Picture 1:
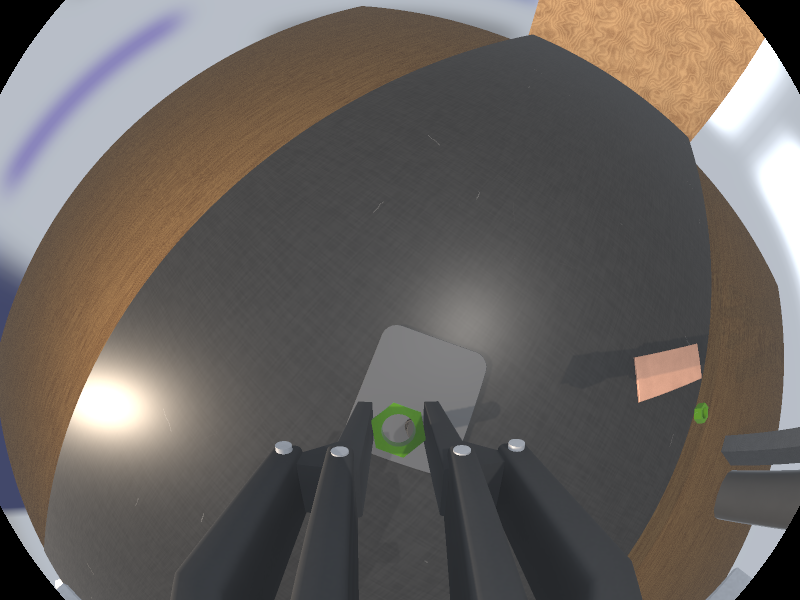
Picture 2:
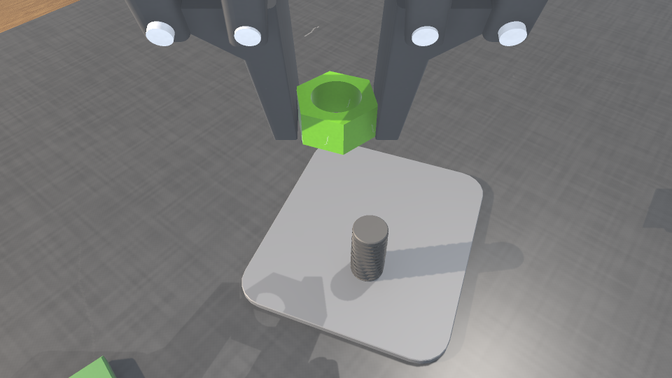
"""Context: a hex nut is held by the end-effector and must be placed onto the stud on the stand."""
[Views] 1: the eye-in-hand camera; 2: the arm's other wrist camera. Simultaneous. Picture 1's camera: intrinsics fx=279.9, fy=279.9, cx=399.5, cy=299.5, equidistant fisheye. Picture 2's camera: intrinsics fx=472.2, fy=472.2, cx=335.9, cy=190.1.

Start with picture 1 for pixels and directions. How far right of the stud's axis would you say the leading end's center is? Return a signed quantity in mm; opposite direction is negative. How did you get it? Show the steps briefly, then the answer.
Leading end at x=398, y=427, stud at x=417, y=430
Gap along the axis ≈ 37.1 mm
Pushed straight on, it lands at x=397, y=420
Its miss has a component of 20.1 px left
Scale that way ≈ 1.84 px/mm
Offset = 20.1 / 1.84 = 10.9 mm
Final answer: -10.9

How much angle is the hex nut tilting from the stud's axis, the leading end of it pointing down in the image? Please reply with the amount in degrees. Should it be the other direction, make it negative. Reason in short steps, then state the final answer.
Leading end at x=398, y=427
10 mm back along its center line: x=398, y=430
If it were straight, that would be at x=398, y=430
The difference has a component of 0.0 px up in the image
At about 2.53 px/mm, that's 0.0 / 2.53 = 0.0 mm
Its tail end leans asin(0.0 / 10) = 0° that way
Final answer: 0

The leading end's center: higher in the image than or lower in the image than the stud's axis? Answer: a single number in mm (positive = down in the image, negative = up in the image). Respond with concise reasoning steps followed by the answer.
Leading end at x=398, y=427, stud at x=417, y=430
Gap along the axis ≈ 37.1 mm
Pushed straight on, it lands at x=397, y=420
Its miss has a component of 10.4 px up in the image
Scale that way ≈ 1.77 px/mm
Offset = 10.4 / 1.77 = 5.9 mm
Final answer: -5.9

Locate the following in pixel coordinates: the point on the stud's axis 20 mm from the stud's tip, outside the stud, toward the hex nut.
x=420, y=435

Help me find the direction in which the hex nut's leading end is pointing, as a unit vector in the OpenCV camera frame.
[-0.02, 0.34, 0.94]

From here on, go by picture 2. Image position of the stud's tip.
x=370, y=228

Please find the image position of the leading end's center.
x=336, y=127

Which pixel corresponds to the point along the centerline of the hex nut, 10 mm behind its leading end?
x=336, y=96

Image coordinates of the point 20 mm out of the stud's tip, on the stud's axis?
x=374, y=186

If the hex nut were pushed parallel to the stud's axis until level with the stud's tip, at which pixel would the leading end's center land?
x=336, y=214
